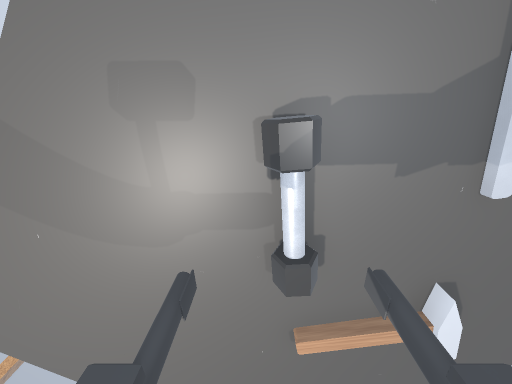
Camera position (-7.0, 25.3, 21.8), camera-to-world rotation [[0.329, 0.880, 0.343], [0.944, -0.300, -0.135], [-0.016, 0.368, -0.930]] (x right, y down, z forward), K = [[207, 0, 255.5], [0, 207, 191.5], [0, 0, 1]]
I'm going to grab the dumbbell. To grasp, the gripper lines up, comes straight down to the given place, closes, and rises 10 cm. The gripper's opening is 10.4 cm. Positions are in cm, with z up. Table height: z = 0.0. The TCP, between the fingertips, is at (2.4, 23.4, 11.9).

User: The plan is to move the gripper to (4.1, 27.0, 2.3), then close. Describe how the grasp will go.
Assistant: It's held firmly, and lifts cleanly.
